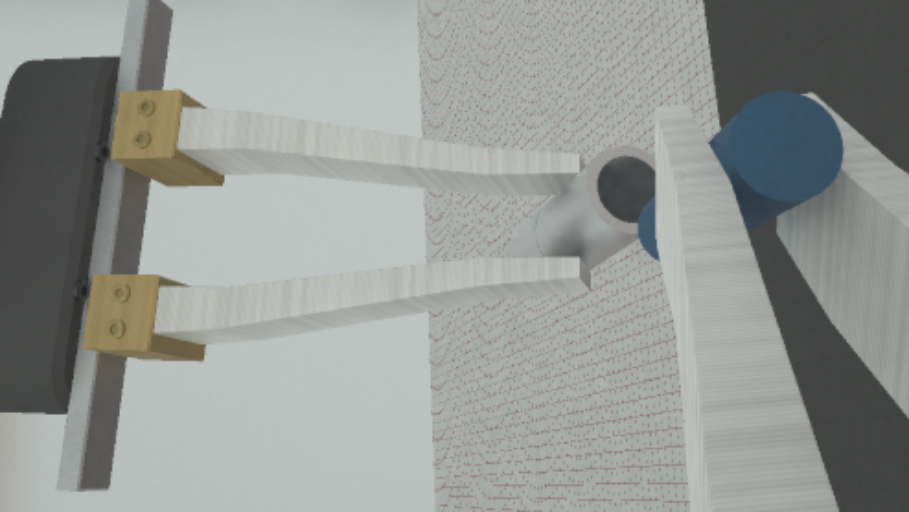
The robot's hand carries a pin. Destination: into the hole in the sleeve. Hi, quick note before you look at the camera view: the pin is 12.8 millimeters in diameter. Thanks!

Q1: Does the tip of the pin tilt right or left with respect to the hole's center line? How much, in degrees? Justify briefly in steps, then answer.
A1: Tip at (672, 229)
50 mm back along its center line: (736, 182)
If it were straight, that would be at (815, 140)
The difference has a component of 78.2 px left
At about 6.74 px/mm, that's 78.2 / 6.74 = 11.6 mm
Its rear end leans asin(11.6 / 50) = 13° that way, so its tip points right
Answer: right, 13°
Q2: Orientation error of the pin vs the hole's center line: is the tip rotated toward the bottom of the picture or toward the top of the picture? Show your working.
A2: Tip at (672, 229)
50 mm back along its center line: (736, 182)
If it were straight, that would be at (815, 140)
The difference has a component of 43.4 px toward the bottom of the picture
At about 7.02 px/mm, that's 43.4 / 7.02 = 6.2 mm
Its rear end leans asin(6.2 / 50) = 7° that way, so its tip points toward the top of the picture
Answer: up
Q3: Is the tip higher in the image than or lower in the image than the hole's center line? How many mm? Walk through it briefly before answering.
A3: Tip at (672, 229), hole at (630, 189)
Gap along the axis ≈ 18.0 mm
Pushed straight in, it lands at (636, 251)
Its miss has a component of 62.5 px toward the bottom of the picture
Scale that way ≈ 4.92 px/mm
Offset = 62.5 / 4.92 = 12.7 mm
Answer: lower, 12.7 mm
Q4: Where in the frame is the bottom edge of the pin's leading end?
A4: (674, 264)
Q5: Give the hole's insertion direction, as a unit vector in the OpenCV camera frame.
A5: [-0.21, 0.36, 0.91]
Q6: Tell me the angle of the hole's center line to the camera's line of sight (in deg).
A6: 27°
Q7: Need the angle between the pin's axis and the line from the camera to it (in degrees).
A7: 12°
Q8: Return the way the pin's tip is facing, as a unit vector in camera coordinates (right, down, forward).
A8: [0.03, 0.25, 0.97]
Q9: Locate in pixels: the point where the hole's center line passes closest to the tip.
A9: (664, 162)
